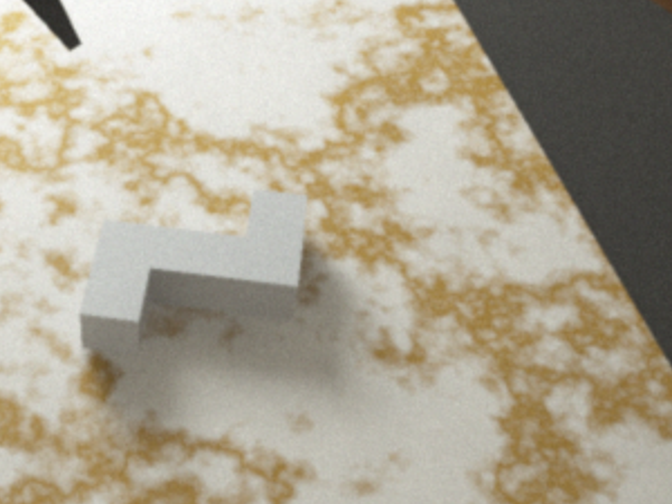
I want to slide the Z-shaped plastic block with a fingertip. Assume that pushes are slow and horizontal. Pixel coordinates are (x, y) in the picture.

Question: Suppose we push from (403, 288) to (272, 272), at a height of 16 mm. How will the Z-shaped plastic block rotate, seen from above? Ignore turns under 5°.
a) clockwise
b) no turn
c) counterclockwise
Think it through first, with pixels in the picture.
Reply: In the picture, it goes mostly left.
The center of mass is at (197, 269). Projected to the push's height, it's at (198, 261).
The push's line passes through the center of mass.
Pushing left, through the center of mass, slides it with almost no turn.
Answer: b
